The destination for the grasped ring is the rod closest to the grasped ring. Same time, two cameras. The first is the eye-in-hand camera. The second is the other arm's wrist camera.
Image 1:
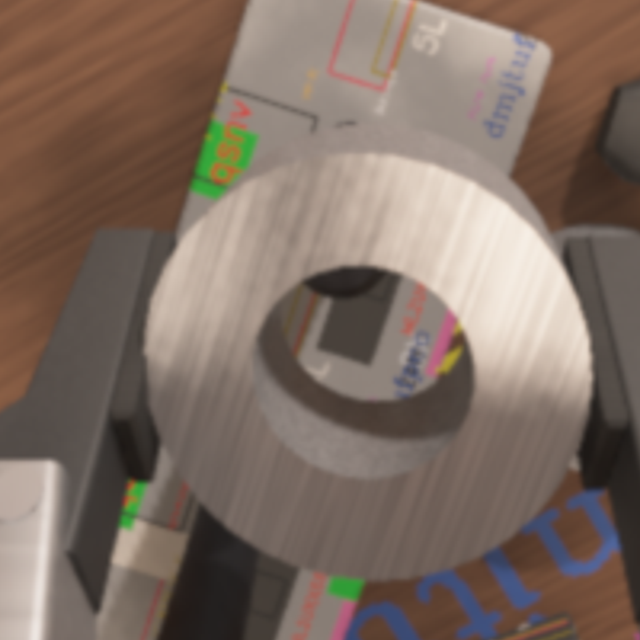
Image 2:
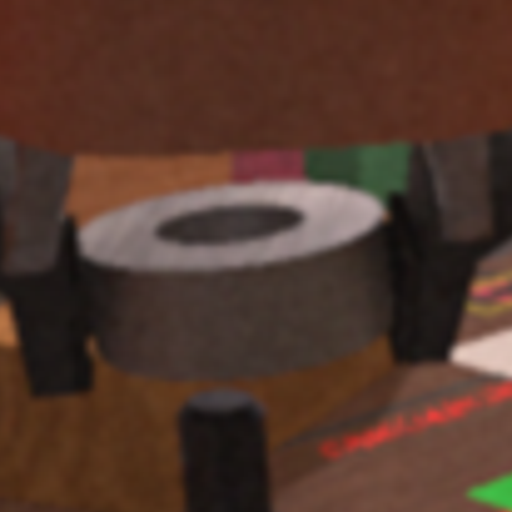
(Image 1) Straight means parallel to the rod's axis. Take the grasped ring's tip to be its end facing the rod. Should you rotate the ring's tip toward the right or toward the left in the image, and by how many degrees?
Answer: Toward the left, 4.1°

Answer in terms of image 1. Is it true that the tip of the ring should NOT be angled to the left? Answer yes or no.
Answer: no

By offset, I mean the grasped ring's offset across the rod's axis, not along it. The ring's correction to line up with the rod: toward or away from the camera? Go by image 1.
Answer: Toward

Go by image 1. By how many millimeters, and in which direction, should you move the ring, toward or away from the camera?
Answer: 3 mm toward the camera

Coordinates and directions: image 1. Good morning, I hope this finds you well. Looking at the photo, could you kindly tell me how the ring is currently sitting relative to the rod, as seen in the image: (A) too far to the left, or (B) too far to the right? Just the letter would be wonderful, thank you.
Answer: B

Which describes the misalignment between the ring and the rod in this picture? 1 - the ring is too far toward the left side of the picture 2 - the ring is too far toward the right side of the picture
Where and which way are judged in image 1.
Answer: 2

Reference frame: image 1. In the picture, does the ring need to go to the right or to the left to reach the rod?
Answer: It needs to go to the left.
